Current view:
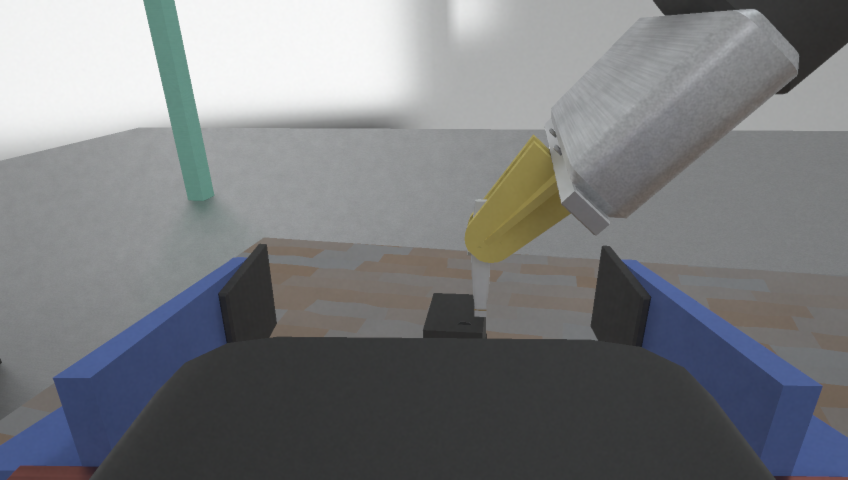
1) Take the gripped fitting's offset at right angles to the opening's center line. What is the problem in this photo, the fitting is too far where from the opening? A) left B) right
B
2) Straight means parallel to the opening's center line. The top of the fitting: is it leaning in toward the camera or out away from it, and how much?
Out away from the camera, 4 degrees
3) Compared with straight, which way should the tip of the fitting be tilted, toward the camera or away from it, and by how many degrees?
Away from the camera, 4°
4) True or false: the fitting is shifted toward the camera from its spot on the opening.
False
